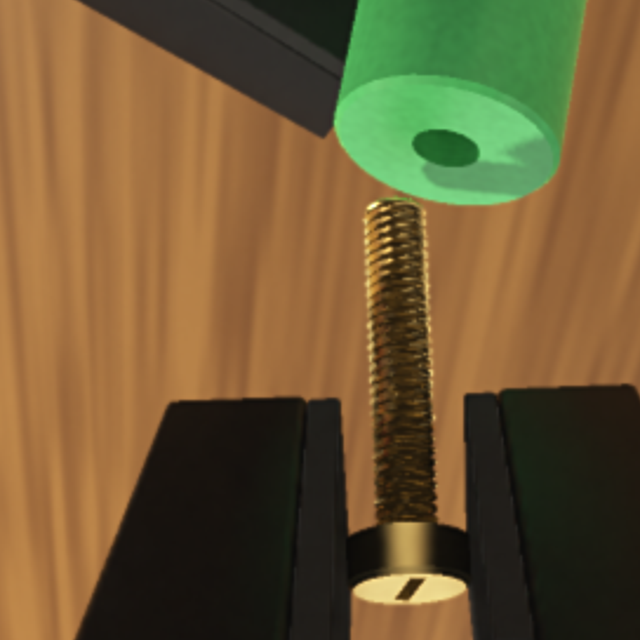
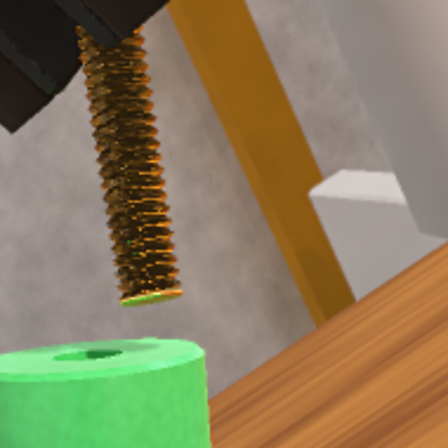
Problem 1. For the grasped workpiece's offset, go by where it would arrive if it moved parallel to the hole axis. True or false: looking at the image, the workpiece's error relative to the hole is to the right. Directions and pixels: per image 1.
False
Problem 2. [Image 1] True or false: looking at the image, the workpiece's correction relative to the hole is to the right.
True
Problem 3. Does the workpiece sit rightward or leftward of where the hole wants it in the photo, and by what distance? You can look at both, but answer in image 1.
Leftward, 2.5 mm
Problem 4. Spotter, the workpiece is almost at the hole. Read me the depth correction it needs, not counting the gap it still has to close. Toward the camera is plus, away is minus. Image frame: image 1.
+3.6 mm
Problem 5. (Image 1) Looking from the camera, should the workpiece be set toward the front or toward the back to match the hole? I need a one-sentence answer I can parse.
It should be set toward the front.
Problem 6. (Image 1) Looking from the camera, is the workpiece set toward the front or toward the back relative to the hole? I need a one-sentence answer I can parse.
It is set toward the back.
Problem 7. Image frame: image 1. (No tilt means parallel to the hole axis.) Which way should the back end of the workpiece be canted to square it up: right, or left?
It should be canted left.
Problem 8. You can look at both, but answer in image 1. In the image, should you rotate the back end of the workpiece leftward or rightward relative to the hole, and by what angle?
Leftward, 12°
